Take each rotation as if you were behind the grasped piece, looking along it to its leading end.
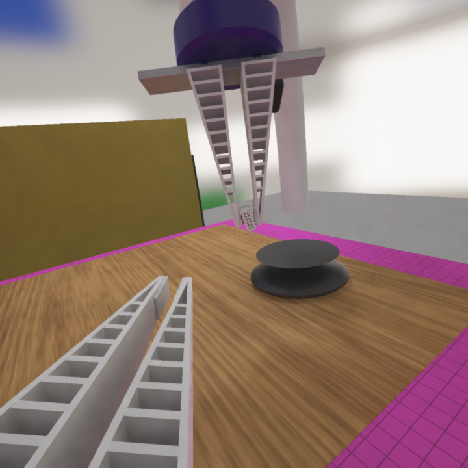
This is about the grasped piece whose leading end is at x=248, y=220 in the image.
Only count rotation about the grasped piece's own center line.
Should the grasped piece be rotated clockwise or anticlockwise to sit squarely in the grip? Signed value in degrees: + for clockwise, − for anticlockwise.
-13
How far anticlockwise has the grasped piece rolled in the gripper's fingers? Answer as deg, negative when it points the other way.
-13
